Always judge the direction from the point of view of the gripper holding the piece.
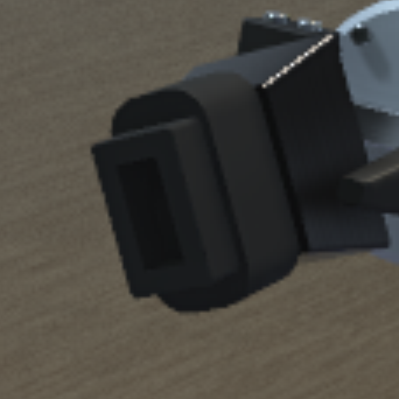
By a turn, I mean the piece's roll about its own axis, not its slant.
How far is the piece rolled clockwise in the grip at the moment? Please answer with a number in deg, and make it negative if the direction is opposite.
26
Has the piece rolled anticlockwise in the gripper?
No
